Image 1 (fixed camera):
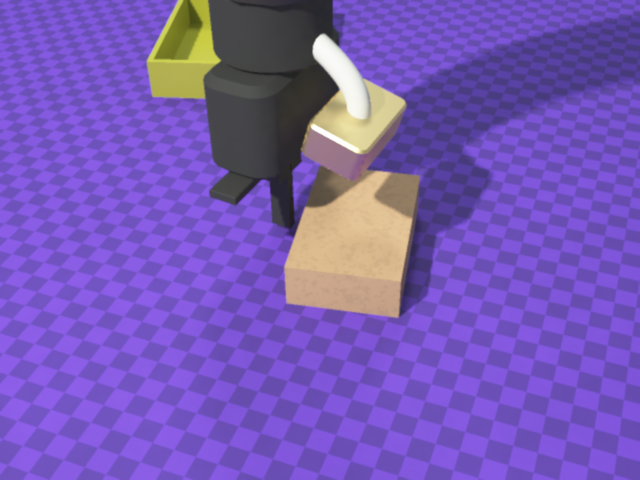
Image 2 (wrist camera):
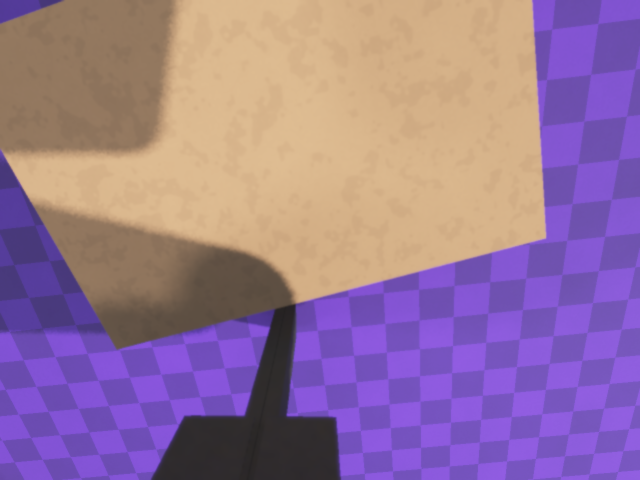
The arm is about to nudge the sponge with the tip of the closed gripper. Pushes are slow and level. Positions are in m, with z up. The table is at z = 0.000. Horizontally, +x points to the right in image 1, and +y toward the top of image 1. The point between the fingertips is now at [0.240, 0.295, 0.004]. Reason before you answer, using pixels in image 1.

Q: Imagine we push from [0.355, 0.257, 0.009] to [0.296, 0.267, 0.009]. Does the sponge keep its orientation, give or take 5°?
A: Center of mass: [356, 236]
Path: [457, 253] to [365, 244]
The line of the push goes through the center of mass.
That leaves almost no lever to turn it.
Answer: Yes.
